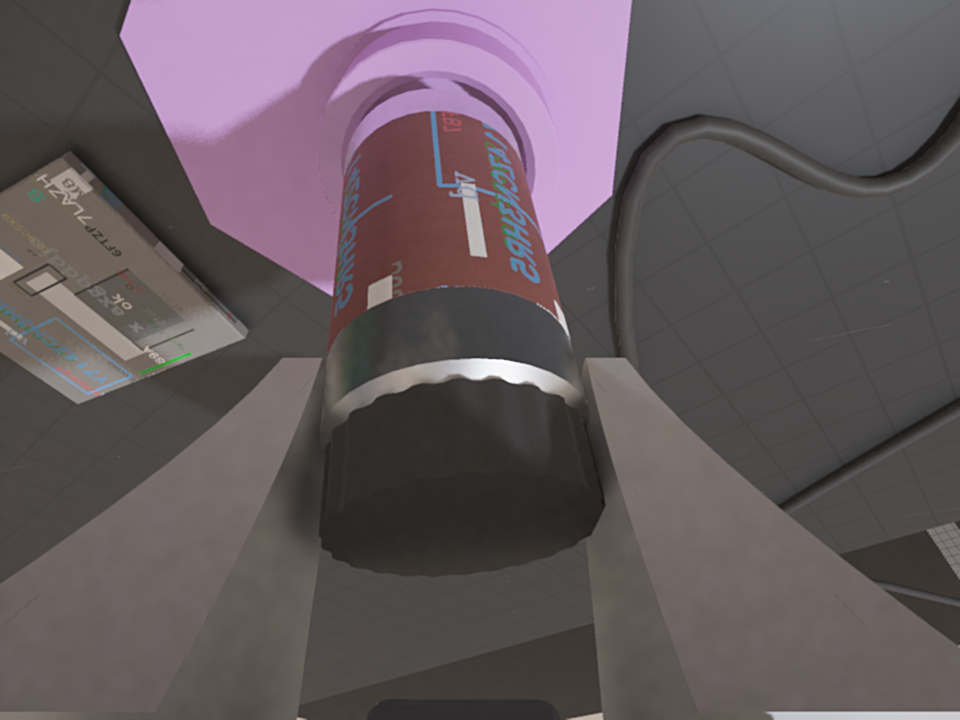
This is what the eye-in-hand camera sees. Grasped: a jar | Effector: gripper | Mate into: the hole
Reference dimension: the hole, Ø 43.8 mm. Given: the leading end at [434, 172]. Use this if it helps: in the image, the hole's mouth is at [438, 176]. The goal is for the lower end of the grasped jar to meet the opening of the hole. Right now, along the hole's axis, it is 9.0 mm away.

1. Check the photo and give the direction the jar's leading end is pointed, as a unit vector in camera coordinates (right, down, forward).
[-0.10, -0.79, 0.61]
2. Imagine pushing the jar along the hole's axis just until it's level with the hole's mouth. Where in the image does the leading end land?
[436, 155]
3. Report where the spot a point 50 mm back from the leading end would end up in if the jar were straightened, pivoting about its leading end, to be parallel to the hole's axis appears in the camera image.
[414, 307]
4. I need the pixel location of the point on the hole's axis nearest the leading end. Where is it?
[436, 193]
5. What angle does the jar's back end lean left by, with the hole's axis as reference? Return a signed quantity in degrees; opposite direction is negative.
-7
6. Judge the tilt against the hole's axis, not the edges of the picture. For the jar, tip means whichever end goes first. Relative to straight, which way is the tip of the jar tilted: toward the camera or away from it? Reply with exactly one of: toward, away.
toward
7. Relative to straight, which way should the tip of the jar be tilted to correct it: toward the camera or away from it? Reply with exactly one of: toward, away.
away
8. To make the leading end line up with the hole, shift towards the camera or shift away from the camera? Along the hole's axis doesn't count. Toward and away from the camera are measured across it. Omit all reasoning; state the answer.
Away
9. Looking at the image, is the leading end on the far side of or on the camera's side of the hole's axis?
Camera's side
